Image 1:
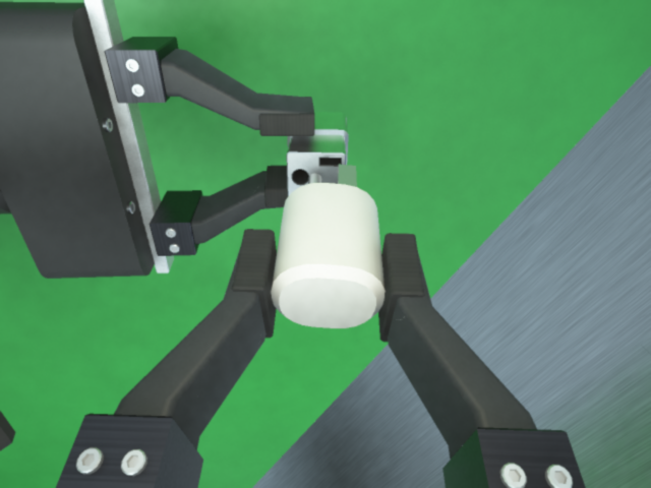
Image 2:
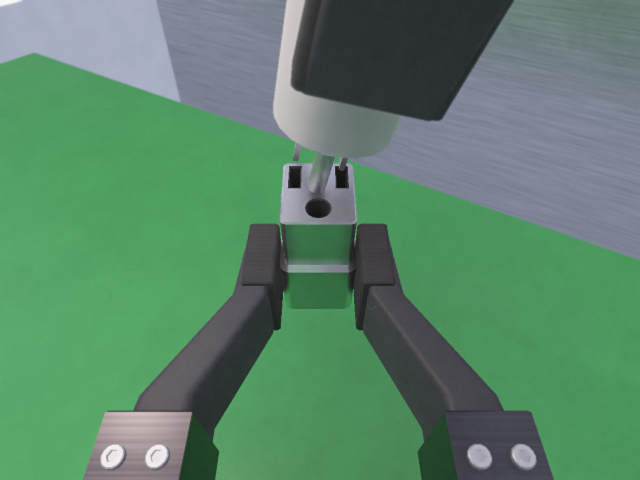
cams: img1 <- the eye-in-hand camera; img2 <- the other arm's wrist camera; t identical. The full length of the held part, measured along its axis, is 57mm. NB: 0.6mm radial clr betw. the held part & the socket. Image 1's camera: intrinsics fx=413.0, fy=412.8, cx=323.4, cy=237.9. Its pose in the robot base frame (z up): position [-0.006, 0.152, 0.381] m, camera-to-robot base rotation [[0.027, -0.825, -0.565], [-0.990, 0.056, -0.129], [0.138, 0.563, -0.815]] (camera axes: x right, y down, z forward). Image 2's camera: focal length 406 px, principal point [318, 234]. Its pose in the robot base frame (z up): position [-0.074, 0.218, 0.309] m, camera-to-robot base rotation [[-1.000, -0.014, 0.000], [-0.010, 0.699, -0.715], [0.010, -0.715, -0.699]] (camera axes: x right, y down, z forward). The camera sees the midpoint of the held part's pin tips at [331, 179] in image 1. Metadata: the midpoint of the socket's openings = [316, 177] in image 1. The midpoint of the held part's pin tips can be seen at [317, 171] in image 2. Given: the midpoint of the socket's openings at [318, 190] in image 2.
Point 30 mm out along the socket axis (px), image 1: [313, 219]
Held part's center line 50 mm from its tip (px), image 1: [328, 285]
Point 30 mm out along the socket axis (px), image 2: [318, 90]
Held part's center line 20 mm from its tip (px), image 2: [334, 110]
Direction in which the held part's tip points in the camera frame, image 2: [-0.19, 0.58, 0.79]
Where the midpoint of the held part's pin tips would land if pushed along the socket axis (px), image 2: [317, 175]
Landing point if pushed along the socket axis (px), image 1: [331, 177]
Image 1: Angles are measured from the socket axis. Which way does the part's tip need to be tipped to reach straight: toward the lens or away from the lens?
Away from the lens, by 11°.
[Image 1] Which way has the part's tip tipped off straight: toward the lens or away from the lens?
Toward the lens, by 11°.
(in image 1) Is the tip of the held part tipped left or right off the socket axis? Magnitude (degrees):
0 degrees
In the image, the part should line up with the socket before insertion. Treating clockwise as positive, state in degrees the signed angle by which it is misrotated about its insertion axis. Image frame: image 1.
+4°
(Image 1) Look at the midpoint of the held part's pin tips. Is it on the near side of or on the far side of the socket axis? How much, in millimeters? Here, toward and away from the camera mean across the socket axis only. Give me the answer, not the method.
Near side, 0.3 mm
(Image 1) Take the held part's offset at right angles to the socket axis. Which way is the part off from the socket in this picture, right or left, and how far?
Right, 5.6 mm
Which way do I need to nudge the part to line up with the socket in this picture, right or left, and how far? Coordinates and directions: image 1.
Left, 5.6 mm
